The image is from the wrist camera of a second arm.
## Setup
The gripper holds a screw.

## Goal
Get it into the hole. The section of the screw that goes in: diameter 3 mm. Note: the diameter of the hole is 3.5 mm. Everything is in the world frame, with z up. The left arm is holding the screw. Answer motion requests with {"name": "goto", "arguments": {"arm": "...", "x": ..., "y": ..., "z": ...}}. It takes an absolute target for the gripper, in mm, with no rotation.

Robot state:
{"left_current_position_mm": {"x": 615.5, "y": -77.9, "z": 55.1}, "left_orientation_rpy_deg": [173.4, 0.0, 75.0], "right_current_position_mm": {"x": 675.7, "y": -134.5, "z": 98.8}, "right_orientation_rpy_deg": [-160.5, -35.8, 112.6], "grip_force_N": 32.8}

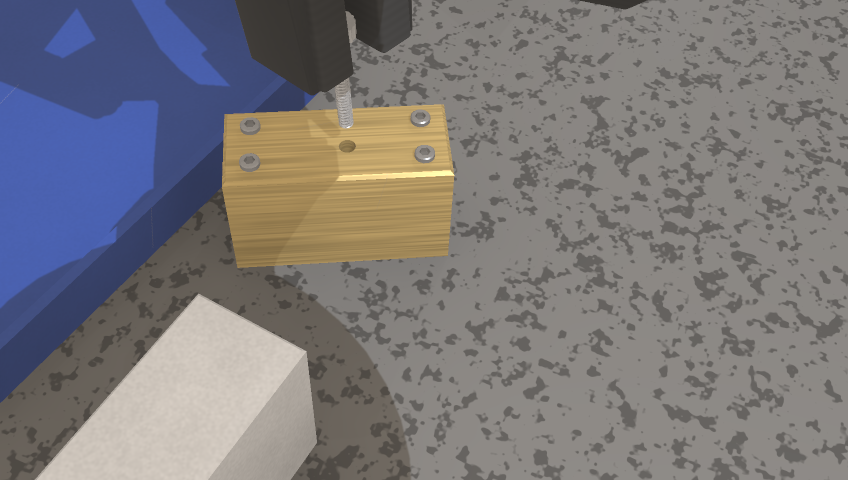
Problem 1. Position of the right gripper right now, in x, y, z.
{"x": 675.7, "y": -134.5, "z": 98.8}
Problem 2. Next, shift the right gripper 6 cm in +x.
{"name": "goto", "arguments": {"arm": "right", "x": 735.7, "y": -134.5, "z": 98.8}}
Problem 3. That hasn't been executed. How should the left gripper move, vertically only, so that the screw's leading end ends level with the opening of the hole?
{"name": "goto", "arguments": {"arm": "left", "x": 615.5, "y": -77.9, "z": 48.4}}
